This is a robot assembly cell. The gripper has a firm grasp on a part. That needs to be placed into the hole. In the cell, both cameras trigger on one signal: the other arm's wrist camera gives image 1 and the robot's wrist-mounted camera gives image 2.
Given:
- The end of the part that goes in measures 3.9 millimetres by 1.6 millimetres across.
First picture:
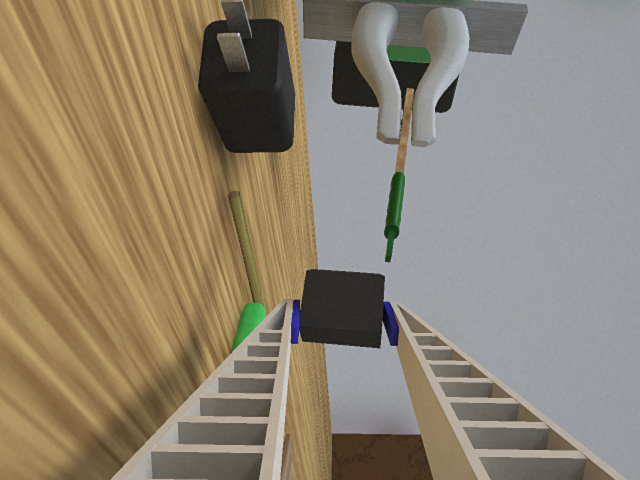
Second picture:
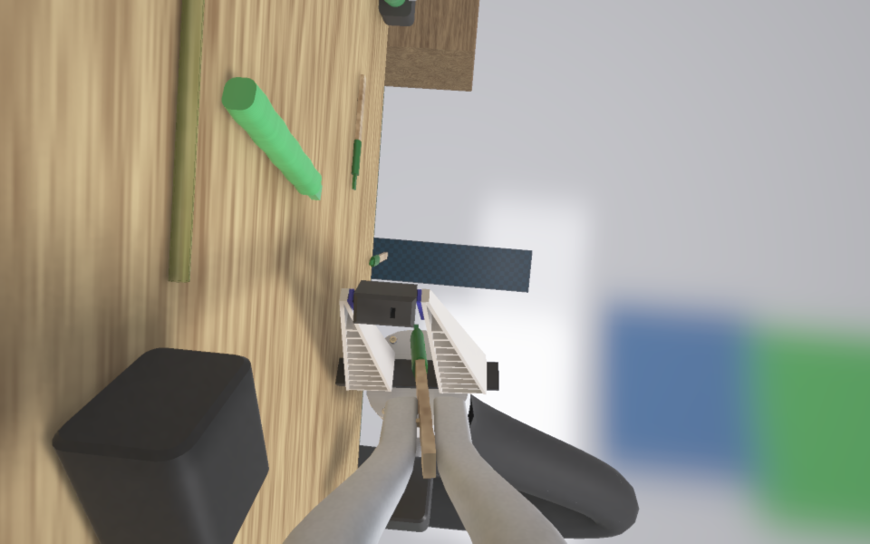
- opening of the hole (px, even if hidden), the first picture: (356,278)
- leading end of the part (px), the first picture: (388,259)
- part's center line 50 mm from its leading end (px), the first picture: (404,134)
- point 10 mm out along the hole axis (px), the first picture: (359,249)
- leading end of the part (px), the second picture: (416,329)
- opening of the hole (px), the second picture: (392,313)
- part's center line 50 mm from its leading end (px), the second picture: (423,409)
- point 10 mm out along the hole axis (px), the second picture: (390,323)
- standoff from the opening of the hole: 5 mm
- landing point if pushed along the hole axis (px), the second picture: (416,323)
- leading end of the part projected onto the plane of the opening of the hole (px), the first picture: (387,275)

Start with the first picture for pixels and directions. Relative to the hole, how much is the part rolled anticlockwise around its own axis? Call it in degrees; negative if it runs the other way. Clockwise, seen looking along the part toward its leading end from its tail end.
4

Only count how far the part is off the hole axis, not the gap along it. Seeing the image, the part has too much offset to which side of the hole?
The right

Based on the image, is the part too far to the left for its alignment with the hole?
No

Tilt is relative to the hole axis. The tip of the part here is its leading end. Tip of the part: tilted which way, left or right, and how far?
4° to the left

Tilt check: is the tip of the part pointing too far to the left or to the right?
left

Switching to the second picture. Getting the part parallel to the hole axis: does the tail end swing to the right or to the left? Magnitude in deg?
left, 4°

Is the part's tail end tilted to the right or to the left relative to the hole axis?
right
